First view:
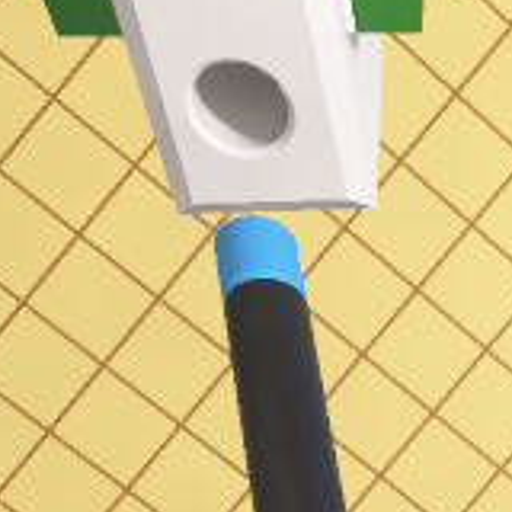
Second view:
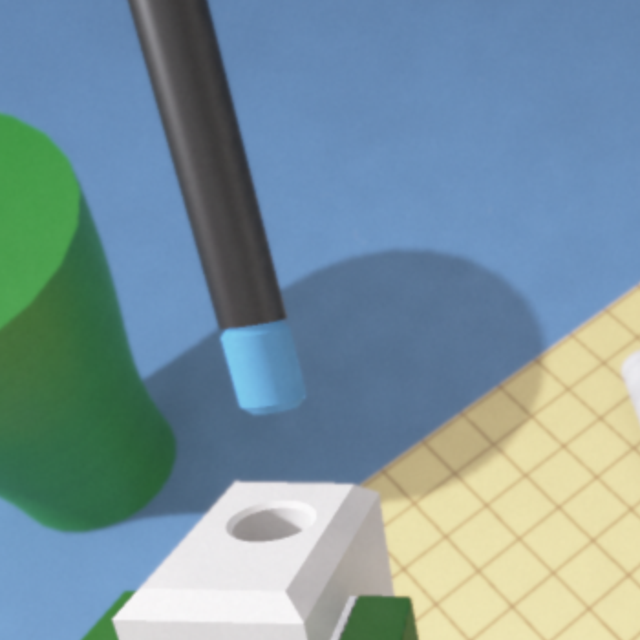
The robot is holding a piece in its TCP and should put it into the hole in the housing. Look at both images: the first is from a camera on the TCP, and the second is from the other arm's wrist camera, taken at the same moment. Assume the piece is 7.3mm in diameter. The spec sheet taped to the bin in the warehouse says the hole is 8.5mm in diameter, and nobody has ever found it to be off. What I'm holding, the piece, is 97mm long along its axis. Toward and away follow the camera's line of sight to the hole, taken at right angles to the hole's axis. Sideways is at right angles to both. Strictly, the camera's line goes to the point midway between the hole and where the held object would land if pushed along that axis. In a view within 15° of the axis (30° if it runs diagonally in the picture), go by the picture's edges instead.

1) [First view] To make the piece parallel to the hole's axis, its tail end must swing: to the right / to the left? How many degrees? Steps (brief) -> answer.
Leading end at [255, 240]
30 mm back along its center line: [293, 471]
If it were straight, that would be at [230, 432]
The difference has a component of 69.1 px to the right
At about 13.13 px/mm, that's 69.1 / 13.13 = 5.3 mm
Its tail end leans asin(5.3 / 30) = 10° that way, so its leading end points to the left
Answer: Left, 10 degrees
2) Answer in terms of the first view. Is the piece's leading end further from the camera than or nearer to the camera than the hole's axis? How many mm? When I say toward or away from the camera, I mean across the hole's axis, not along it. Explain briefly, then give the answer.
The first view: leading end at [255, 240], hole at [240, 109]
The second view: leading end at [276, 408], hole at [271, 520]
Let g be the gap along the axis, d the offset away from the first view's camera, and s the offset to the right in the first view
s ≈ 2.8 mm
In the first view it looks 11.0 mm out along the axis: 0.46 g + 0.89 d - 0.01 s = 11.0
In the second view it looks 12.4 mm out along the axis: 0.89 g + 0.32 d + 0.32 s = 12.4
Solving: g = 10.4 mm, d = 7.0 mm
Answer: Further, 7.0 mm
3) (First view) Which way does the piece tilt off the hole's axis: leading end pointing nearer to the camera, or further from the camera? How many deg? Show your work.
If it were straight, the piece would be seen about 31° from end-on
It's seen about 38° from end-on
Its tail end leans 38 - 31 = 7° further from the camera, so its leading end points nearer to the camera
Answer: Nearer, 7 degrees
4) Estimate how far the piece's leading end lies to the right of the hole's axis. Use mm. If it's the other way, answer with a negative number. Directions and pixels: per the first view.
2.8
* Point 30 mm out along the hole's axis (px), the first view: [213, 281]
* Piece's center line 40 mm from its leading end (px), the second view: [170, 10]
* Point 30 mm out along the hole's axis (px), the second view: [210, 248]
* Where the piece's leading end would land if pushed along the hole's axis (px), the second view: [292, 490]
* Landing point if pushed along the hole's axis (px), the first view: [262, 184]
